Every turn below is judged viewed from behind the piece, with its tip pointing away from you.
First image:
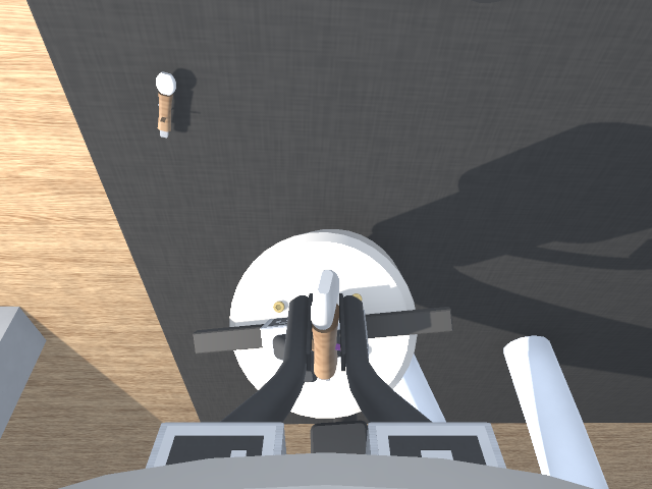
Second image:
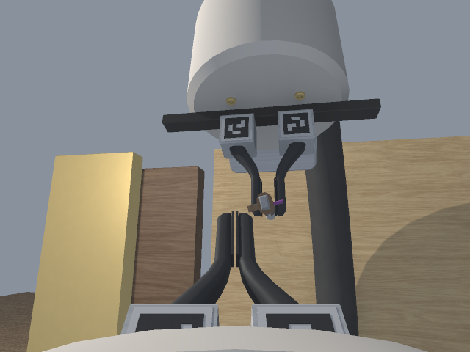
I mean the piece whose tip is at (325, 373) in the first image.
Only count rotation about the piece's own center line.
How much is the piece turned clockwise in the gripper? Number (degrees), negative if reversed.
11
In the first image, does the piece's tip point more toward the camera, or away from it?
away
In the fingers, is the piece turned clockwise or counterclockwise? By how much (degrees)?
clockwise, 11 deg
